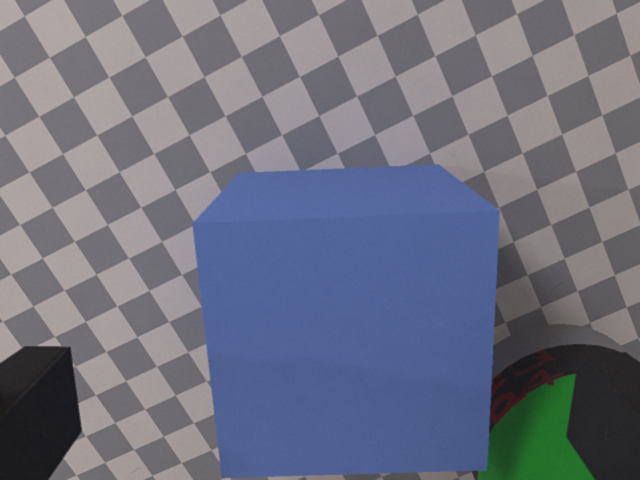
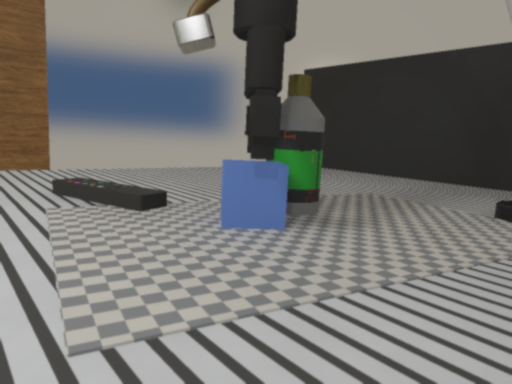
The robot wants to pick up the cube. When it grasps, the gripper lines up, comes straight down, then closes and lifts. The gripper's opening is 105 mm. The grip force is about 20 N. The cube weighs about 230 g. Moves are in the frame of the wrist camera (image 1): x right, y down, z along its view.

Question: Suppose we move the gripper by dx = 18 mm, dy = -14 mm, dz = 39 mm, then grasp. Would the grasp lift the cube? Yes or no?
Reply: Yes

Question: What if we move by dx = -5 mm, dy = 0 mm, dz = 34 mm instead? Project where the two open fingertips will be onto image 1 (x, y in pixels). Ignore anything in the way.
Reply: (115, 355) and (497, 359)

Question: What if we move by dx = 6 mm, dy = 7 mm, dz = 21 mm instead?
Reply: (137, 395) and (555, 400)

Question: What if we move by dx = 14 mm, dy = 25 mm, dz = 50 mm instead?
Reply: (196, 426) and (541, 430)

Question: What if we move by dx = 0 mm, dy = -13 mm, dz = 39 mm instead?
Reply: (138, 307) and (507, 310)

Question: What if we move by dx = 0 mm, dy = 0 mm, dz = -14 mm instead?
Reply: (41, 410) and (604, 416)

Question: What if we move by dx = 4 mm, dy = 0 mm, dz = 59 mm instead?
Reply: (172, 339) and (500, 342)

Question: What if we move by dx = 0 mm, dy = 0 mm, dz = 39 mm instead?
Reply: (138, 352) and (508, 355)
